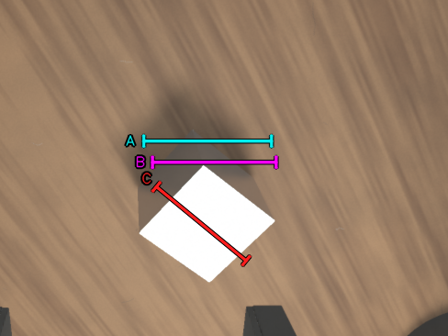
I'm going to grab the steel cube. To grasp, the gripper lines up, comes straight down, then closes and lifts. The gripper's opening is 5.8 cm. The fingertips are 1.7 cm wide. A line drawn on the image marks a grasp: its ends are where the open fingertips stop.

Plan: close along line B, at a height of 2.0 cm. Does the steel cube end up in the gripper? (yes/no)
no
